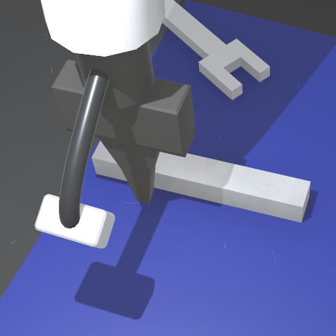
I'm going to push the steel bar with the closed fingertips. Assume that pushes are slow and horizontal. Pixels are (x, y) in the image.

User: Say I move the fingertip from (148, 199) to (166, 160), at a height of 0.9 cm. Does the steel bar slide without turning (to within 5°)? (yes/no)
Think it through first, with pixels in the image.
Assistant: In the image, it goes mostly up.
The center of mass is at (200, 177).
The push's line passes left of the center of mass.
Pushing up, left of the center of mass, turns it clockwise.
Answer: no
